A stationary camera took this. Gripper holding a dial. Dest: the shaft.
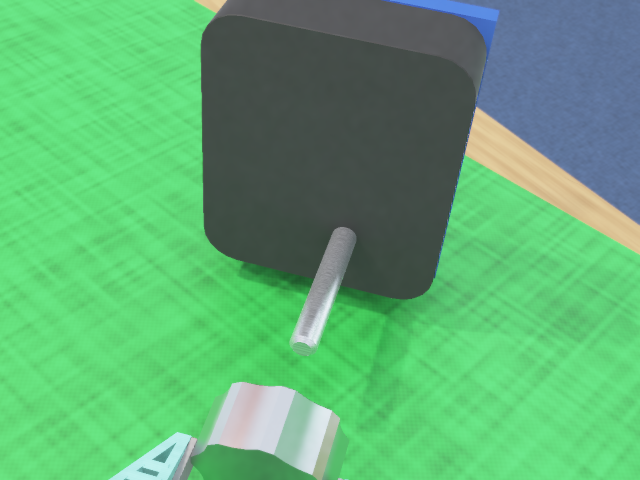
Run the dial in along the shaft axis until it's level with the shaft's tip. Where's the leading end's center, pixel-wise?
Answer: (310, 344)
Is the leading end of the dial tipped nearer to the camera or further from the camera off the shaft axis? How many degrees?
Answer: 9° nearer
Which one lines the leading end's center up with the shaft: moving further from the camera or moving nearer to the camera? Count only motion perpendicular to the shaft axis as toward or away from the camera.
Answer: further
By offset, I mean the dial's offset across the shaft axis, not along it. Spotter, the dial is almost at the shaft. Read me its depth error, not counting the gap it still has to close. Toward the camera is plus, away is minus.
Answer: +3.0 mm
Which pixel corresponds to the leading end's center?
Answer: (281, 420)
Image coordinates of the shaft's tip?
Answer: (301, 349)
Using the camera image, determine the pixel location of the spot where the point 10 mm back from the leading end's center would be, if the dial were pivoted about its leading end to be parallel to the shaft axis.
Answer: (269, 453)
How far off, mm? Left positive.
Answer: -1.6 mm
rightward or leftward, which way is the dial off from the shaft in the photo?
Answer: rightward
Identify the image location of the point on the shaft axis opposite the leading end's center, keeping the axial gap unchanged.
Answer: (273, 424)
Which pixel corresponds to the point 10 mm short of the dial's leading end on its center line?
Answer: (269, 456)
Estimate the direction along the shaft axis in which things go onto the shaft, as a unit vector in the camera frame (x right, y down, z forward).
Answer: [0.26, -0.64, 0.73]
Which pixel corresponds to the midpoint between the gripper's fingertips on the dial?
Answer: (266, 465)
